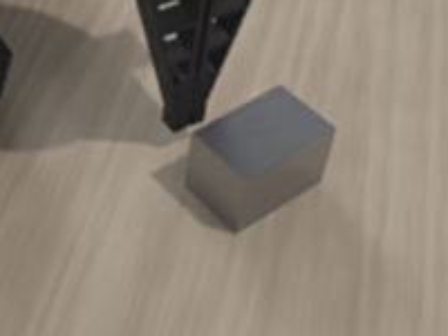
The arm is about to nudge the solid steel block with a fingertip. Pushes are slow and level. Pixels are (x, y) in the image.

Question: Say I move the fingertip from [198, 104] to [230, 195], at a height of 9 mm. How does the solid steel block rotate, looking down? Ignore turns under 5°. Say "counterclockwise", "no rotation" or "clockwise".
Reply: counterclockwise

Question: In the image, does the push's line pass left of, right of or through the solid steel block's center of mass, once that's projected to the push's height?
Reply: Left of it

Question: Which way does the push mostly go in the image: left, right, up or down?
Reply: down
